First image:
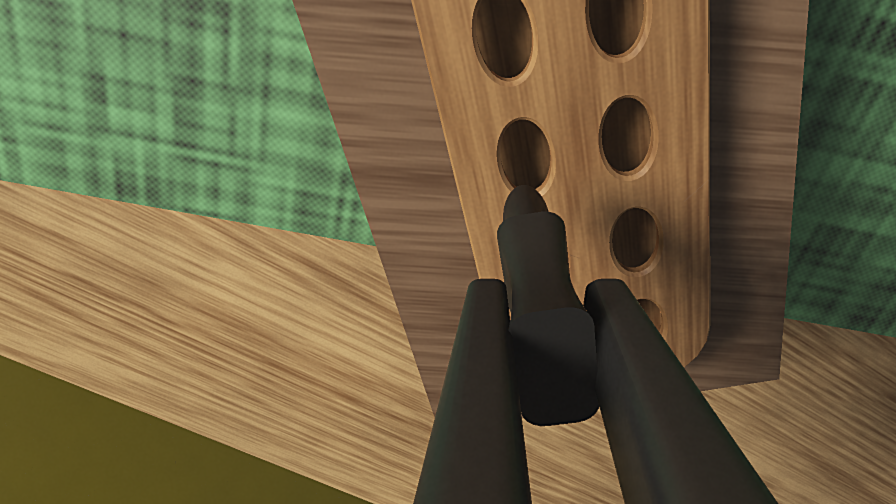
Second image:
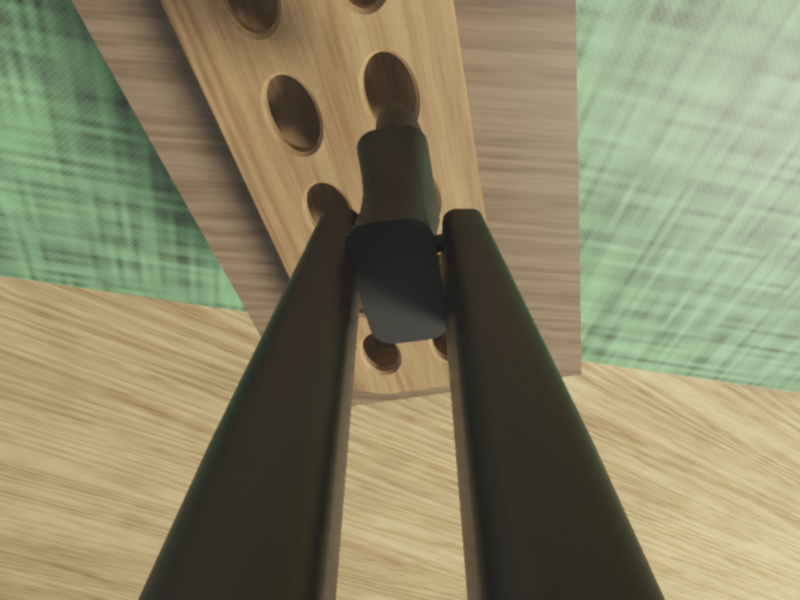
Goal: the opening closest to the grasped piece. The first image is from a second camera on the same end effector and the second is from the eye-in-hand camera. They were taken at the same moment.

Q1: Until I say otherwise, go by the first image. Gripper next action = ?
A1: Turn the grasped piece 2° anticlockwise, as seen from its rear end. Move the grasped piece 2.1 mm to the right and 0.7 mm nearer to the camera. Then slide it straight in.
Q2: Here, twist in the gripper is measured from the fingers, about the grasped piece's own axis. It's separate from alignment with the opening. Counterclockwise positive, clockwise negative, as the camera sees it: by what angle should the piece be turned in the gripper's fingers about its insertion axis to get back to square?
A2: -10°
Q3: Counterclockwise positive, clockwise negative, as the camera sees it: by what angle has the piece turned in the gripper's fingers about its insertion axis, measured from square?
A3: 10°
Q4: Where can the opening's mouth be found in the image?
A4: (526, 160)
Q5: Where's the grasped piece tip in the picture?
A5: (526, 220)
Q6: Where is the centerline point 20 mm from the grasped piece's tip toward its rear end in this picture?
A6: (541, 298)
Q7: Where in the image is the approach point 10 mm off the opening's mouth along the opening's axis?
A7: (532, 185)
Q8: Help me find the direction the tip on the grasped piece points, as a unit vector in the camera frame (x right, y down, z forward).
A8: [0.00, -0.54, 0.84]
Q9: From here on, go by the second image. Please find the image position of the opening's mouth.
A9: (389, 95)
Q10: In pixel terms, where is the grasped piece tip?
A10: (400, 141)
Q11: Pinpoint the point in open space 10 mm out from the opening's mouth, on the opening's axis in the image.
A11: (389, 120)
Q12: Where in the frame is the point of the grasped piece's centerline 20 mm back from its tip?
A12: (400, 216)
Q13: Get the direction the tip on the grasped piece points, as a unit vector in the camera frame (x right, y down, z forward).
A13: [0.00, -0.67, 0.74]
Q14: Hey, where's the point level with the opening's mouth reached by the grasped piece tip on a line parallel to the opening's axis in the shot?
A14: (400, 89)
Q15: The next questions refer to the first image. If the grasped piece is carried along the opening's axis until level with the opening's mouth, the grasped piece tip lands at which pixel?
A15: (515, 166)
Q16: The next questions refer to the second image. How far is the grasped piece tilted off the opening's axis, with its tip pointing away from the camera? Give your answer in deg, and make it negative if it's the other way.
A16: 0
